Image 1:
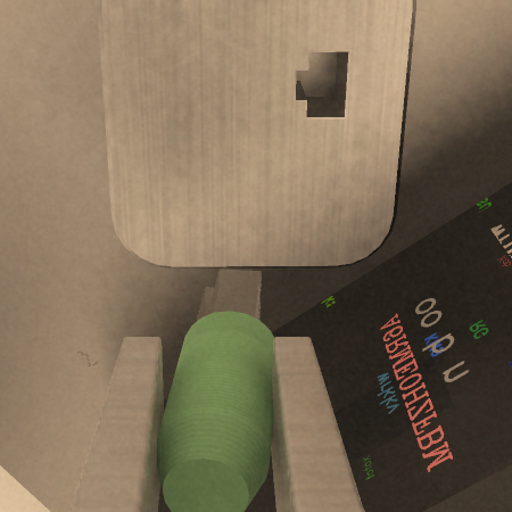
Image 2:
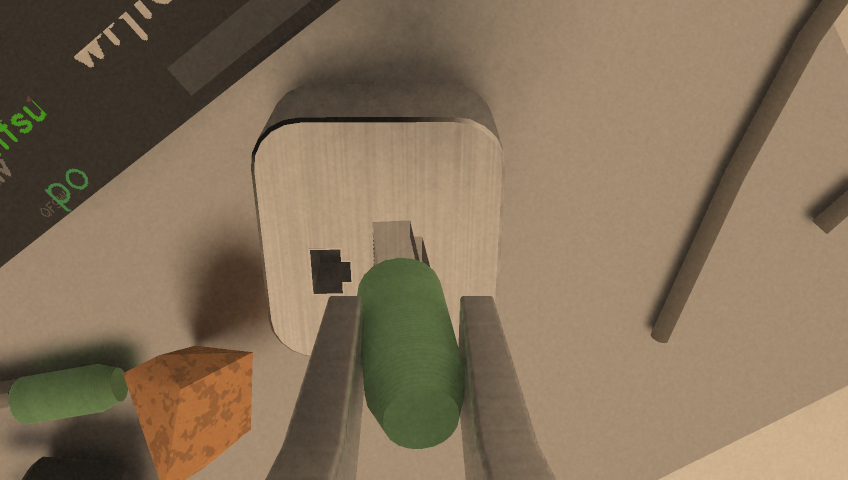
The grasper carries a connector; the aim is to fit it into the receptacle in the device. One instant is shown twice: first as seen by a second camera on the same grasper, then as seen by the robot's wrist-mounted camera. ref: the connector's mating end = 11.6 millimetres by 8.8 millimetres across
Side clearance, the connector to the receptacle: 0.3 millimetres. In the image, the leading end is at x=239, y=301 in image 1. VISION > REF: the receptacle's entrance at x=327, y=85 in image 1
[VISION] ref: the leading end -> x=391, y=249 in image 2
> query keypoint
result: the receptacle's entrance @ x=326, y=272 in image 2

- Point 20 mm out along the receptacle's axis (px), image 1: x=341, y=115
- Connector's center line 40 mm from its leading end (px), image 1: x=210, y=463
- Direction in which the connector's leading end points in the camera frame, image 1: [0.09, -0.44, 0.89]
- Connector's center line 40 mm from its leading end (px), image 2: x=416, y=393
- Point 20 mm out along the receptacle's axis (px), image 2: x=317, y=318
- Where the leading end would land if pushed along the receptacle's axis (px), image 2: x=395, y=171
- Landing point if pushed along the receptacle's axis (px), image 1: x=235, y=214
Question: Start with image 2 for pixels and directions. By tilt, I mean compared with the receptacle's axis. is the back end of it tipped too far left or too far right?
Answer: right
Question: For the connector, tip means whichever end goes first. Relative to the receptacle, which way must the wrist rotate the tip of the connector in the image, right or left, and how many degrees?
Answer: Right, 6 degrees
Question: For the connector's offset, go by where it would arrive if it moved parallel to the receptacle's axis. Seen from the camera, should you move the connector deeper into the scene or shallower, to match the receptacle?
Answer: Deeper
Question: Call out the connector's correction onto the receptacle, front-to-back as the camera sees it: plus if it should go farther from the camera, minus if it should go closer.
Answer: +28.1 mm
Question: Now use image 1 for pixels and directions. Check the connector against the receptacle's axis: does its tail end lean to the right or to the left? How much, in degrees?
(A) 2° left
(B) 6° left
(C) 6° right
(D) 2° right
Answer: B
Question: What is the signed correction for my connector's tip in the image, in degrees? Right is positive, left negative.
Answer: -6°
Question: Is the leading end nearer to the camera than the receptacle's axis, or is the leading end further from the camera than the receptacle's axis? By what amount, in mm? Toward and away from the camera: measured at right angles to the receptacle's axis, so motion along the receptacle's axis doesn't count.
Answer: Further, 21.4 mm
